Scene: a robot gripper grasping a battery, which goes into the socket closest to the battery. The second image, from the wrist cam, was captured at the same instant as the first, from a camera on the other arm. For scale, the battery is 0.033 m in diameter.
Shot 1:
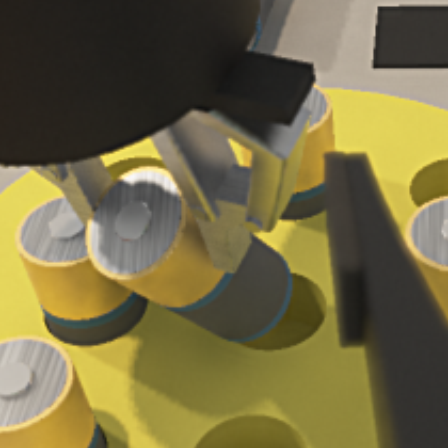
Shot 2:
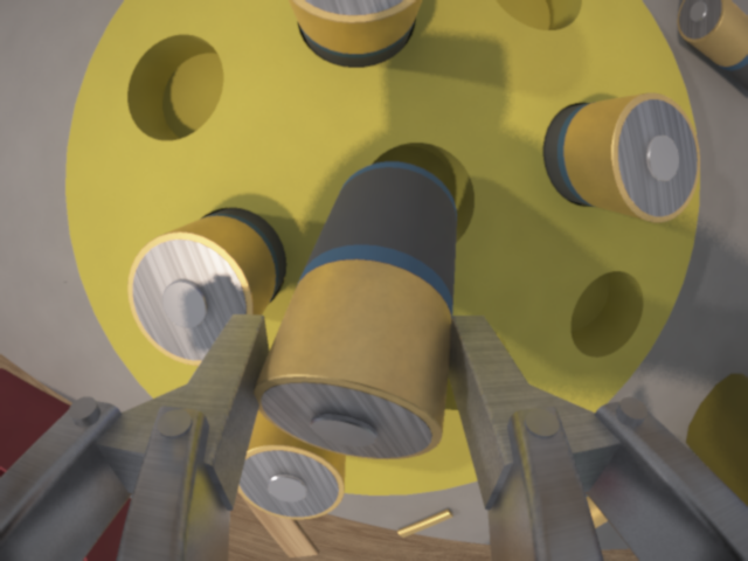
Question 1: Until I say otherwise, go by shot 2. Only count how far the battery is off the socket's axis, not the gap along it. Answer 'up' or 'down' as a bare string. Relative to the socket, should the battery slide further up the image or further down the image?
up
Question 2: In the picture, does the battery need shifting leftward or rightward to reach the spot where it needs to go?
It needs shifting rightward.
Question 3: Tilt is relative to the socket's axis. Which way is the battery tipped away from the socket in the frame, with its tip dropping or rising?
rising
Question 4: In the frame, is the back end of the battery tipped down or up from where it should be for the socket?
down
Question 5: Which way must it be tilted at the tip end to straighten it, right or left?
left
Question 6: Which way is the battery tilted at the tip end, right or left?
Right
